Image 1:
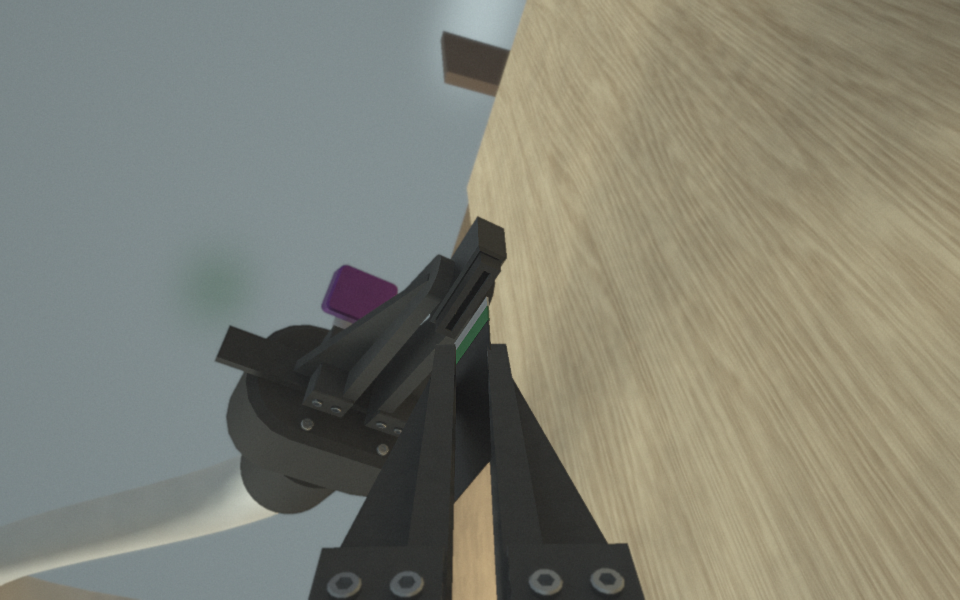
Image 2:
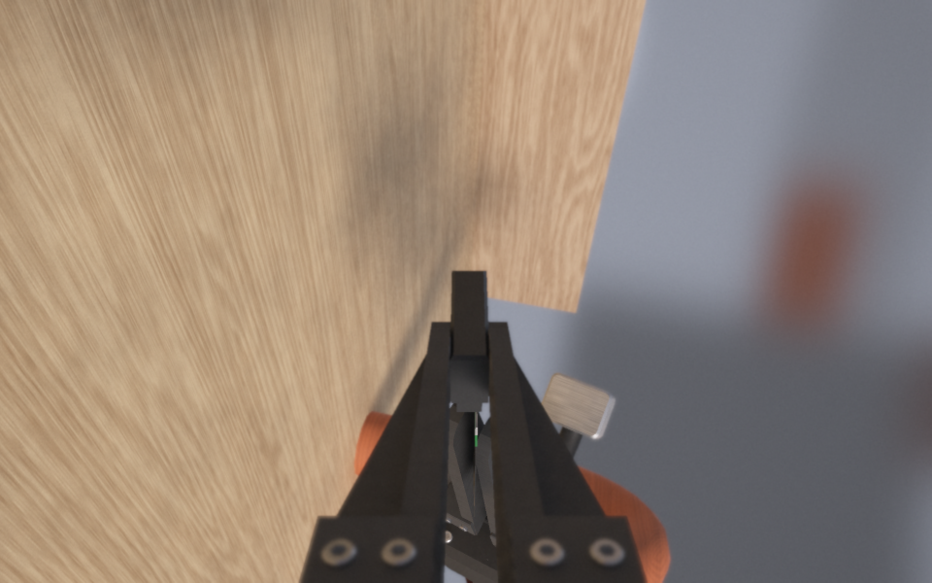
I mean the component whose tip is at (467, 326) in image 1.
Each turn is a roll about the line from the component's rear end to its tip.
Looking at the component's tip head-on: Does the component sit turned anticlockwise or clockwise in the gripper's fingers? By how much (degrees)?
anticlockwise, 29 deg

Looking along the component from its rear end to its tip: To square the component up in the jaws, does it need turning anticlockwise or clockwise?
anticlockwise
